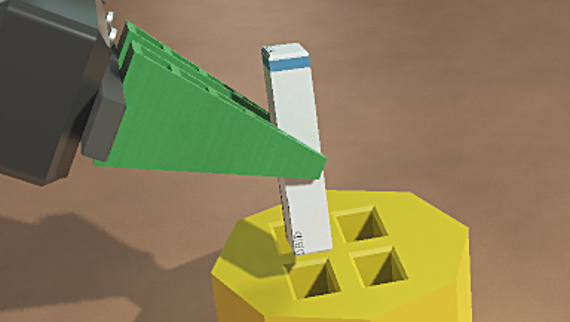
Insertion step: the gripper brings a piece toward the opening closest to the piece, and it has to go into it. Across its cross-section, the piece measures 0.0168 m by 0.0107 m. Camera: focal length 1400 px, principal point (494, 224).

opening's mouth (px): (311, 278)
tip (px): (309, 245)
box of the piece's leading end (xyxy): [289, 235, 330, 256]
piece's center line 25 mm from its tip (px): (298, 160)
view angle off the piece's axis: 73°
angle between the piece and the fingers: 62°
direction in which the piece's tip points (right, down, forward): [0.08, 0.95, 0.29]
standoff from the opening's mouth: 11.2 mm
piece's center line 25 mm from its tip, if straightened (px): (300, 167)
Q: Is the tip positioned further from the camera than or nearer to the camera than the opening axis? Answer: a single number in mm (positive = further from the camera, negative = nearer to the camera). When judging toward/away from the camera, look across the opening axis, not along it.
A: -0.7
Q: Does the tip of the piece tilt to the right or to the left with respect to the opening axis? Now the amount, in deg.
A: right, 1°
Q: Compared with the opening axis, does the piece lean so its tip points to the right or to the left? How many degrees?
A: right, 1°
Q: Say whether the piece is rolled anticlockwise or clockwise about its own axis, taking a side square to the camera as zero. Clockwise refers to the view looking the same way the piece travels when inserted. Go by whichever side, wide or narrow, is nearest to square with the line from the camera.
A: anticlockwise
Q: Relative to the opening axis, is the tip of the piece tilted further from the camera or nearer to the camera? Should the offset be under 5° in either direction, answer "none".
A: nearer
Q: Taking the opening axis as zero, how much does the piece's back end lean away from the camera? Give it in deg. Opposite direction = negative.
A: 13
